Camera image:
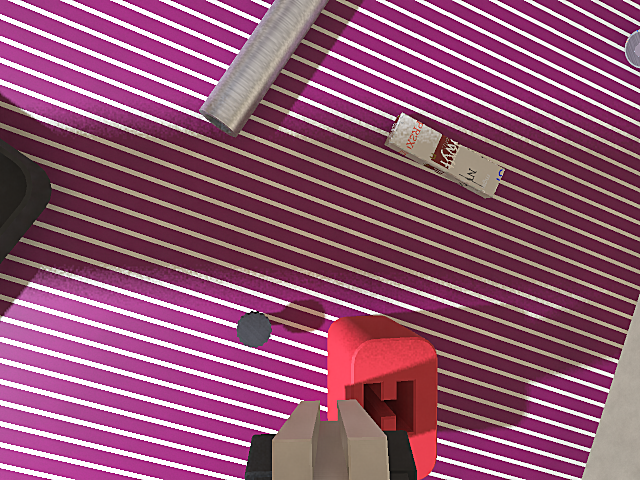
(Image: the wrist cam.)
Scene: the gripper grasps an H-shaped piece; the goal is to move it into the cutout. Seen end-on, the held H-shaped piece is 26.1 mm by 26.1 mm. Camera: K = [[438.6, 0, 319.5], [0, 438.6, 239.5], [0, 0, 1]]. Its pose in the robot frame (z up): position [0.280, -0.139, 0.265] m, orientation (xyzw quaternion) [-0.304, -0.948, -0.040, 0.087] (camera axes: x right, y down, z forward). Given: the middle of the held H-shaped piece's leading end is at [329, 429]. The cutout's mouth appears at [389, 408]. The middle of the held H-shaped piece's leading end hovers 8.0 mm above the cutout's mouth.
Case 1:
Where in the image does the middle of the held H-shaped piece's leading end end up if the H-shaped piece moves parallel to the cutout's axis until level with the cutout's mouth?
[325, 422]

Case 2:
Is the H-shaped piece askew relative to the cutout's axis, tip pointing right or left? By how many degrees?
11.3 degrees right

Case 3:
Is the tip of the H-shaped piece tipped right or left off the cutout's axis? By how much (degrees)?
11.3 degrees right

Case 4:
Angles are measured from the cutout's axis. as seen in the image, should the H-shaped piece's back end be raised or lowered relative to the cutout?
it should be lowered.

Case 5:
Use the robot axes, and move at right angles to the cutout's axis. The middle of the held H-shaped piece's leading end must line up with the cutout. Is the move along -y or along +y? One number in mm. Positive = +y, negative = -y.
15

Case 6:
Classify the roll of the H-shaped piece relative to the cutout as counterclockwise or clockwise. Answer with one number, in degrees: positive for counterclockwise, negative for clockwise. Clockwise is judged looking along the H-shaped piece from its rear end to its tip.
0.0

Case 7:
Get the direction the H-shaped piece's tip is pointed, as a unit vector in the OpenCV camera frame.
[0.02, 0.28, 0.96]

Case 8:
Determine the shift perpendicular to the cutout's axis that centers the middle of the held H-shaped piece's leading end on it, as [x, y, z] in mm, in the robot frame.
[-28.9, 15.4, 0.0]

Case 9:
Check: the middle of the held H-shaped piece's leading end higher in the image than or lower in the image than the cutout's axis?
lower

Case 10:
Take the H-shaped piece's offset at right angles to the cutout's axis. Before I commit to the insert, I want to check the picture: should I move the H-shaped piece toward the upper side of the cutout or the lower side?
Move it toward the upper side in the picture.

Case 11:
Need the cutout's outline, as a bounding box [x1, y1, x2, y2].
[364, 381, 414, 437]

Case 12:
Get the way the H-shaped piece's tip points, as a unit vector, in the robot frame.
[0.01, 0.36, -0.93]
